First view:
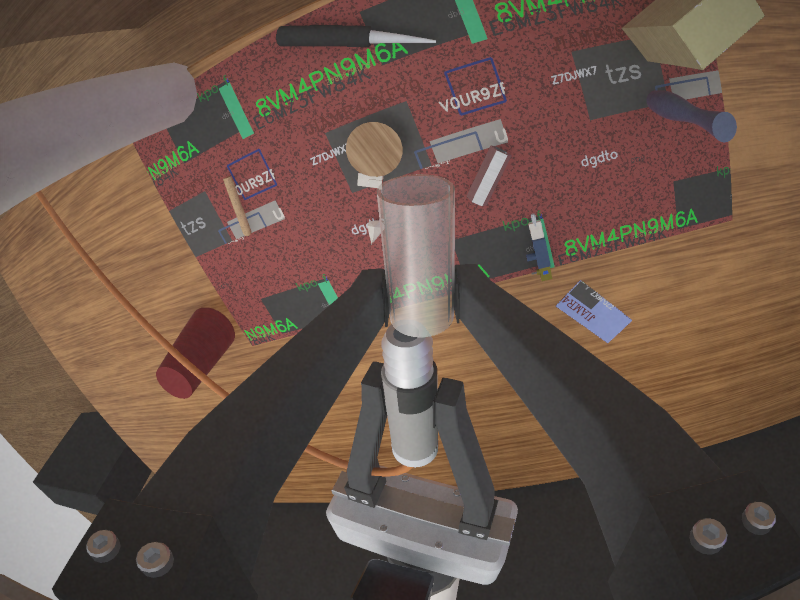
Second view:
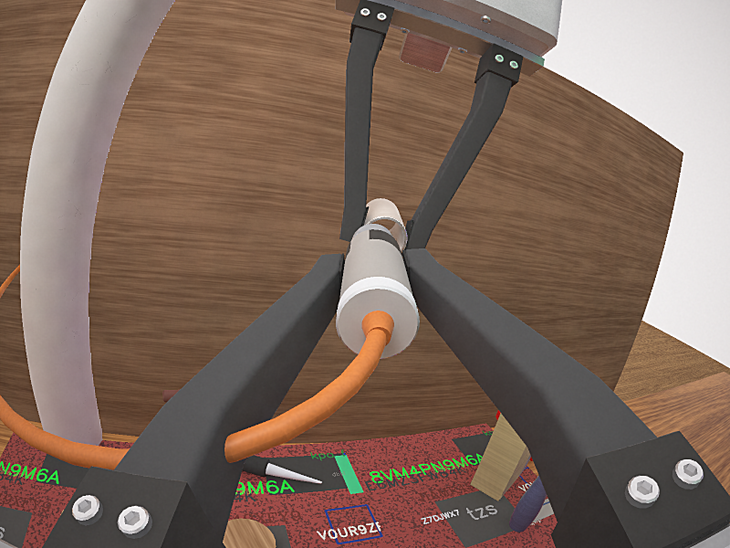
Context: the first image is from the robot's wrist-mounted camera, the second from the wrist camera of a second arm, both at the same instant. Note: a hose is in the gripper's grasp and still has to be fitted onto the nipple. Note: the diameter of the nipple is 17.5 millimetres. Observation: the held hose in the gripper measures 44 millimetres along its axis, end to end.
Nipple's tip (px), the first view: (406, 333)
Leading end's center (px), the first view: (421, 315)
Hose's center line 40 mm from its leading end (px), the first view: (416, 200)
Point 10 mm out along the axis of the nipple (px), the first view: (404, 309)
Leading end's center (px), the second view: (384, 239)
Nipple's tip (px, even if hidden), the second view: (372, 241)
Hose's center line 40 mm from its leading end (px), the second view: (380, 218)
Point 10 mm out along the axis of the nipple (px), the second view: (372, 235)
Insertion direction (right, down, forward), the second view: [0.01, 0.37, -0.93]
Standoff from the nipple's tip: 8 mm
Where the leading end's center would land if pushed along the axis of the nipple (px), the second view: (385, 244)
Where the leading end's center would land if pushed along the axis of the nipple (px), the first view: (422, 333)
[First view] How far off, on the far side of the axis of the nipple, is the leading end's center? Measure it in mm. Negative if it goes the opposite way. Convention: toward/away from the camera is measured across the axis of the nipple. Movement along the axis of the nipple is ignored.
-1
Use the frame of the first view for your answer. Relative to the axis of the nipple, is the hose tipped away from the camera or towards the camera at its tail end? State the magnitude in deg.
0 deg
